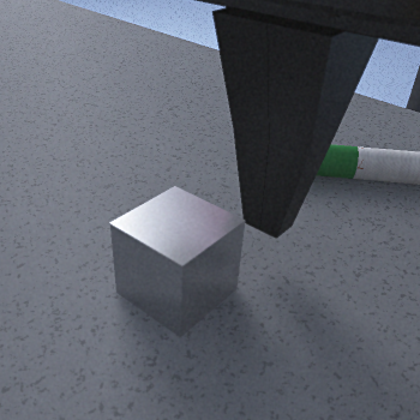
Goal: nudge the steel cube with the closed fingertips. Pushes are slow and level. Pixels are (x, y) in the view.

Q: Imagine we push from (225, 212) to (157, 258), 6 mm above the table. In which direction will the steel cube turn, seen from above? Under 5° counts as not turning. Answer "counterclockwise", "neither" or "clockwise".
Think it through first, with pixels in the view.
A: In the view, it goes mostly left.
The center of mass is at (177, 258). Projected to the push's height, it's at (177, 279).
The push's line passes above the center of mass.
Pushing left, above the center of mass, turns it counterclockwise.
Answer: counterclockwise
